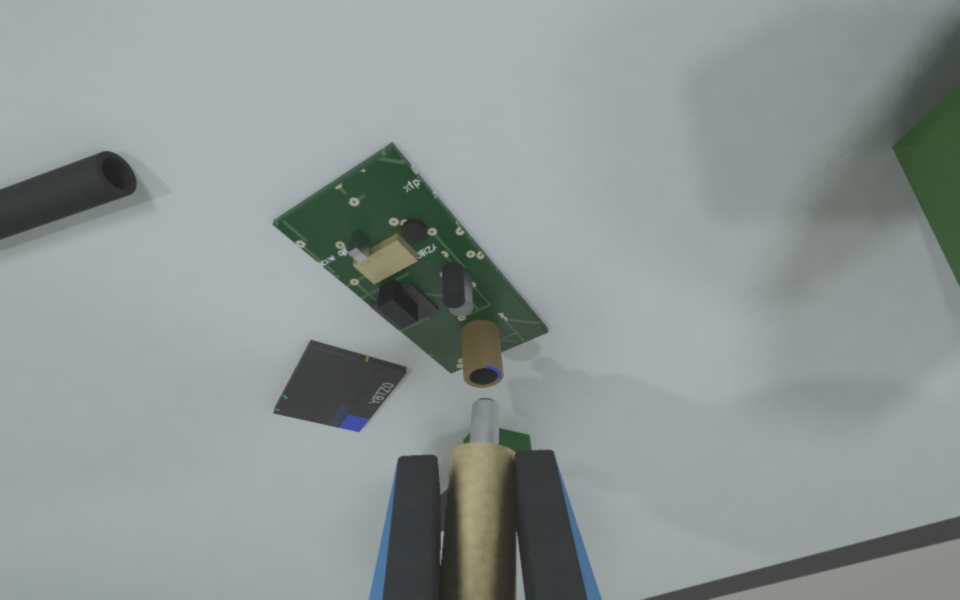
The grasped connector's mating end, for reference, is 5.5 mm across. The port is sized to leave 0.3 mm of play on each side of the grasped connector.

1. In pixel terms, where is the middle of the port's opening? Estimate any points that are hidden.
(483, 376)
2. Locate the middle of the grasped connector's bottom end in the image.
(486, 402)
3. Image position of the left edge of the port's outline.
(469, 377)
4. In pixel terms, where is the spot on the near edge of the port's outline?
(482, 367)
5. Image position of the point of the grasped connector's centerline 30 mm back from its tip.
(478, 569)
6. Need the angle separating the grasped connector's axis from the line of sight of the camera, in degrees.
63°
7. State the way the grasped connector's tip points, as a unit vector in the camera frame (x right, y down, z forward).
[0.06, -0.78, 0.62]
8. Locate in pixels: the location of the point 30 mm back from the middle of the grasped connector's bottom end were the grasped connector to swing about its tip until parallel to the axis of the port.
(499, 565)
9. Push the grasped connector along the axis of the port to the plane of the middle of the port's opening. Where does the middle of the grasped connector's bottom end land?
(483, 376)
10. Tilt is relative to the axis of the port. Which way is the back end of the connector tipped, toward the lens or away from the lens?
Away from the lens
